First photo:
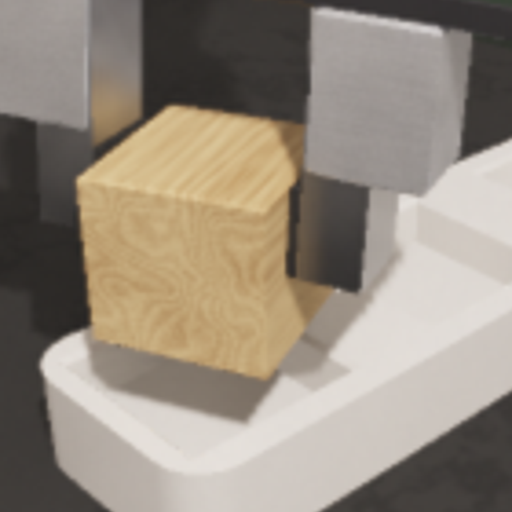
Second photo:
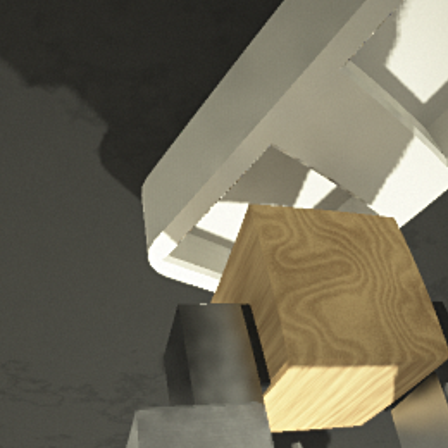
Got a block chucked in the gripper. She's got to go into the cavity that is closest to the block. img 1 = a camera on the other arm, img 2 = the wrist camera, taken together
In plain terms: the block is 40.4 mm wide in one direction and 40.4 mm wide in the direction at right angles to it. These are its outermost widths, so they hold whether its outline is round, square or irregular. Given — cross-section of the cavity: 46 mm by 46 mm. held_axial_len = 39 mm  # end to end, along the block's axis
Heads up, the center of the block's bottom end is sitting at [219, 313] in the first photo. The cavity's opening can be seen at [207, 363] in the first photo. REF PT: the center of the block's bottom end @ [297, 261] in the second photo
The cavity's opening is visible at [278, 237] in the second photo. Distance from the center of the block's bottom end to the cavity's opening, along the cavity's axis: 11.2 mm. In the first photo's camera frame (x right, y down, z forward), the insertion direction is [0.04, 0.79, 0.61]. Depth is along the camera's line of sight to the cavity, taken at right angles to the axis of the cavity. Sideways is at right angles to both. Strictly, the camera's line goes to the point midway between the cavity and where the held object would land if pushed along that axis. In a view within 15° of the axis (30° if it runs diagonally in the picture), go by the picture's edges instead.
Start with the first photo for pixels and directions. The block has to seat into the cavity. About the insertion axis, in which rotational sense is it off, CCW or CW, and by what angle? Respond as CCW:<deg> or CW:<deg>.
CCW:25

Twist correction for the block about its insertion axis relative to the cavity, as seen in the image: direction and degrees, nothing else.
clockwise 25°

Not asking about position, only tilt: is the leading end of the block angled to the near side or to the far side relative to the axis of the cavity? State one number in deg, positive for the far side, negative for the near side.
0

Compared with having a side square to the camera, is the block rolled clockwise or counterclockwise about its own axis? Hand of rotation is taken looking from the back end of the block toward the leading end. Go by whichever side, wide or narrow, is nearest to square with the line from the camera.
Clockwise

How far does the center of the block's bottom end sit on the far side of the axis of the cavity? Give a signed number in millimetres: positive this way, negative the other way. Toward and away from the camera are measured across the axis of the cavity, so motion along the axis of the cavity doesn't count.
3

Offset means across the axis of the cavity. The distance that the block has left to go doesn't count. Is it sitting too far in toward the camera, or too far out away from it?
Too far out away from it
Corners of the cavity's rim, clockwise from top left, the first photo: [65, 360], [220, 288], [353, 366], [192, 454]
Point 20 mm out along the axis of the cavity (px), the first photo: [203, 286]
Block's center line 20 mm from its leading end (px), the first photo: [216, 234]
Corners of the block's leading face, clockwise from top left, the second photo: [250, 204], [389, 217], [330, 302], [213, 300]
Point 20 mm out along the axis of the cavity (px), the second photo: [295, 296]
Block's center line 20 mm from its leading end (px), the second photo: [316, 326]
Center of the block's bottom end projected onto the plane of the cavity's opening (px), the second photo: [287, 228]
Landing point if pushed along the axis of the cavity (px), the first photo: [221, 355]
